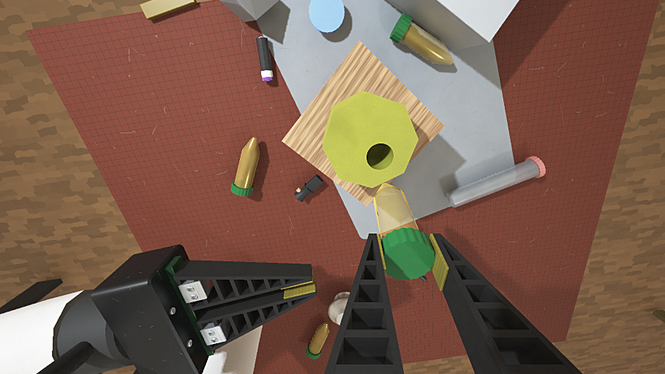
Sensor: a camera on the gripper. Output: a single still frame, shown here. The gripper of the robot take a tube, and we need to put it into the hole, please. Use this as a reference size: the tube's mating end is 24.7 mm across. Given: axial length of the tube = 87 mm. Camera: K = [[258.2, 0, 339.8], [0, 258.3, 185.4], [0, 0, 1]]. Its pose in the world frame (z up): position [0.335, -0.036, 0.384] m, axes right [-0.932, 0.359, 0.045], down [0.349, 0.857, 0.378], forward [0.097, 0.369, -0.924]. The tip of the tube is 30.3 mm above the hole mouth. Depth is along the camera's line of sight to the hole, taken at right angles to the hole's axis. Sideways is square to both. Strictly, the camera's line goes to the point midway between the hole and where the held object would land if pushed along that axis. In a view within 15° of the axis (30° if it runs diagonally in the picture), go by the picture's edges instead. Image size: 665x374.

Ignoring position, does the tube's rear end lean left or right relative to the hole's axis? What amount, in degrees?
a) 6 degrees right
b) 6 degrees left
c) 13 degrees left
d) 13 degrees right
b

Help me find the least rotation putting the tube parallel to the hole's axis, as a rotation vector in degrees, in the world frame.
[6, -5, 0]

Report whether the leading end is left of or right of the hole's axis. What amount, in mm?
Left, 9.7 mm

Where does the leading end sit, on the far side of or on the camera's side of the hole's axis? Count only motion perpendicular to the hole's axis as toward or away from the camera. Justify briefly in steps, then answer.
Leading end at [384, 186], hole at [379, 156]
Gap along the axis ≈ 30.3 mm
Pushed straight in, it lands at [378, 174]
Its miss has a component of 14.3 px away from the camera
Scale that way ≈ 0.97 px/mm
Offset = 14.3 / 0.97 = 14.7 mm
Answer: Far side

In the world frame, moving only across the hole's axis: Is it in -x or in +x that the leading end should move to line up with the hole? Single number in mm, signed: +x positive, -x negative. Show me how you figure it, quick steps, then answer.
Move right ≈ 9.7 mm, along [-0.98, -0.19, 0.00]
Move away from the camera ≈ -14.7 mm, along [-0.19, 0.98, 0.00]
x: 9.7 × -0.98 + -14.7 × -0.19 = -6.7 mm
Answer: -6.7

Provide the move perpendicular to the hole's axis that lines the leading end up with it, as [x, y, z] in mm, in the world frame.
[-6.7, -16.3, 0.0]

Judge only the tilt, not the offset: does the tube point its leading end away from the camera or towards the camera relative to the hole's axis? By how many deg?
Towards, 5 degrees

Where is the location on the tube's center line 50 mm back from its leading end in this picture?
[395, 221]

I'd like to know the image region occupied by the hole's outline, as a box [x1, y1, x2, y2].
[366, 143, 393, 169]

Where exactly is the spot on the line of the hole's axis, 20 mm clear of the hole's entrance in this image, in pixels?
[384, 163]

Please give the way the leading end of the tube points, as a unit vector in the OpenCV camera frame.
[0.00, -0.49, 0.87]

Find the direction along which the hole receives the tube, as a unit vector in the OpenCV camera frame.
[-0.05, -0.38, 0.92]

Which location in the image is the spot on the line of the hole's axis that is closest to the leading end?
[386, 166]

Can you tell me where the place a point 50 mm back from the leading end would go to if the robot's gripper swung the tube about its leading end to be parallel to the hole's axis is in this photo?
[399, 213]
